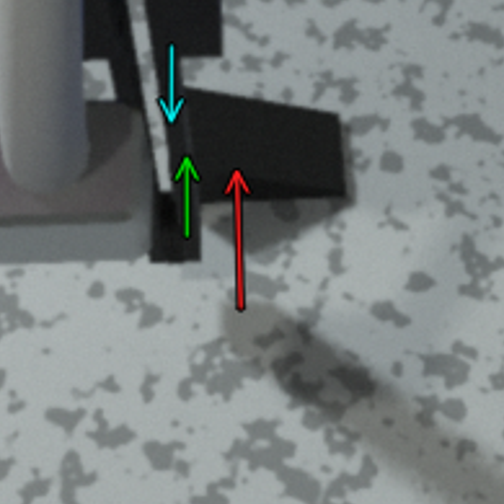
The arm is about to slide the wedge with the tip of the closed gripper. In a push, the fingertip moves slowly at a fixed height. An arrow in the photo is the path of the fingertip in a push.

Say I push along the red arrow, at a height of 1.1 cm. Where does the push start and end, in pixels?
From [240, 307] to [236, 171]

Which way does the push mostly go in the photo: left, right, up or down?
up

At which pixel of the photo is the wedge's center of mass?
[236, 148]

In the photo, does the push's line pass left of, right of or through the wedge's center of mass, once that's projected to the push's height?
Through it

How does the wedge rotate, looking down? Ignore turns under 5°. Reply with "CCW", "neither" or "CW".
neither
